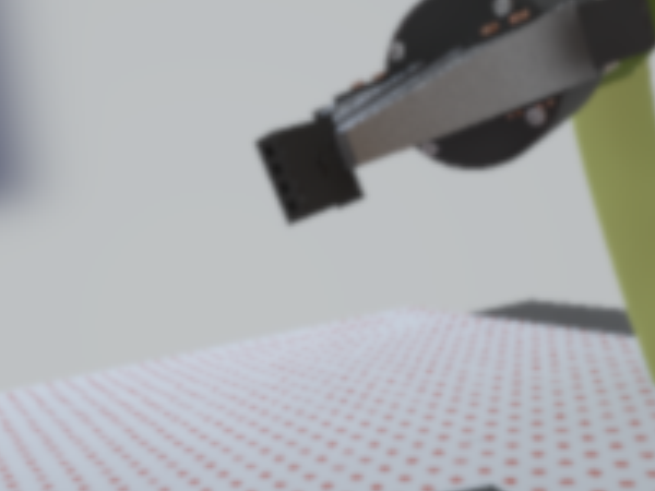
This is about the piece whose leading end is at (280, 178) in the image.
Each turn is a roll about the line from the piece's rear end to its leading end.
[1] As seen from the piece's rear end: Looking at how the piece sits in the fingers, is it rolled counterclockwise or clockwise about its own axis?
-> Clockwise
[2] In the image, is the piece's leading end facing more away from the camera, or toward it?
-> Toward
